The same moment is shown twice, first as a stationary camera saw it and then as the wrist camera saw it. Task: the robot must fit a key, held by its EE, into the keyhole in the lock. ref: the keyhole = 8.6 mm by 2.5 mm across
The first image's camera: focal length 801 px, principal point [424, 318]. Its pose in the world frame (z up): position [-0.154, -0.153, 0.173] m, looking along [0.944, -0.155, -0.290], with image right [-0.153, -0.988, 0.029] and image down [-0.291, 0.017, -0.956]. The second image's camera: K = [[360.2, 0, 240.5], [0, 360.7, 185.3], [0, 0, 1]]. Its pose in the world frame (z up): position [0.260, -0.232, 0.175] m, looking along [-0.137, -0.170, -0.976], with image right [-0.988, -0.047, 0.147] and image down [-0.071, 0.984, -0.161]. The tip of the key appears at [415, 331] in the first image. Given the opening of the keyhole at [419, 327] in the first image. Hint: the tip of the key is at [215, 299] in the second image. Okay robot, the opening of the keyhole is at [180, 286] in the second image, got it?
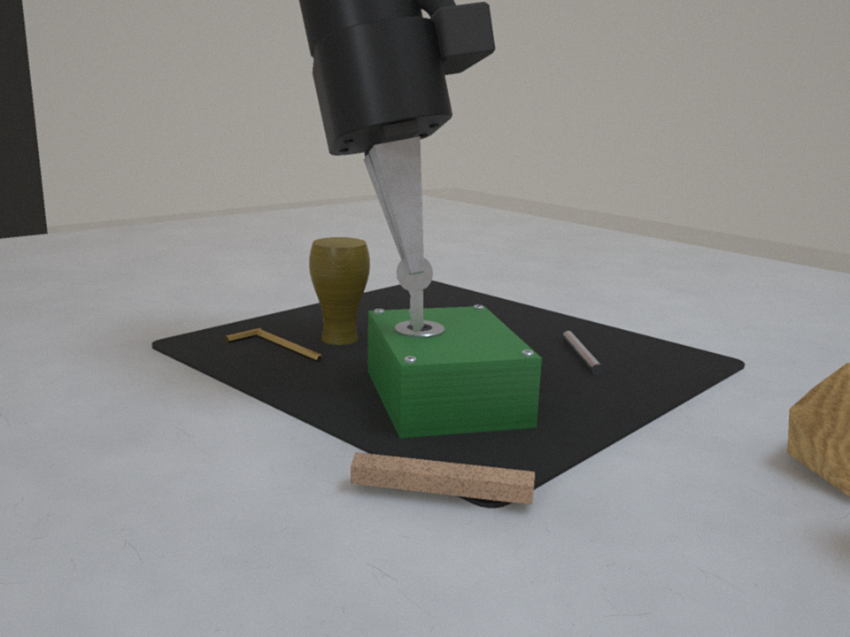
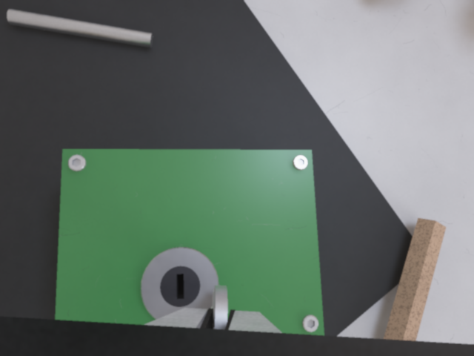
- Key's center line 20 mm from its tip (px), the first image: [415, 295]
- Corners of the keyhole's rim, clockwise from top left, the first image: [411, 326], [426, 326], [427, 327], [412, 328]
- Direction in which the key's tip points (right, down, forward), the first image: [0.02, 0.97, 0.26]
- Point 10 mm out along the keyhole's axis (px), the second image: [179, 289]
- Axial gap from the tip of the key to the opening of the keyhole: 1.6 mm
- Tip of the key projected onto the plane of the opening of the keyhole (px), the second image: [214, 298]
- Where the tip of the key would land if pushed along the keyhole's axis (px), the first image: [415, 334]
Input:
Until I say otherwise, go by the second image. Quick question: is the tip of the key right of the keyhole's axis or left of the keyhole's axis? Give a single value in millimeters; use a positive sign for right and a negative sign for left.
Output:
12.3
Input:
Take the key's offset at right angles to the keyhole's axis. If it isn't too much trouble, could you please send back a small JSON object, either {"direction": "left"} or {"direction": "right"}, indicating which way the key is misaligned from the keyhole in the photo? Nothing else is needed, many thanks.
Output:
{"direction": "right"}
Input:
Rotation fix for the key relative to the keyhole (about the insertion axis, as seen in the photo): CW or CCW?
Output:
CCW
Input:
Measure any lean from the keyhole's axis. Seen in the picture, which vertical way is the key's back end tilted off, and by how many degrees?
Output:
Down, 2°
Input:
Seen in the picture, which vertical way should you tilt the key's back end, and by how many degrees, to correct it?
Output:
Up, 2°
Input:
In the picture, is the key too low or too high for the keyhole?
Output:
It's too low in the picture.
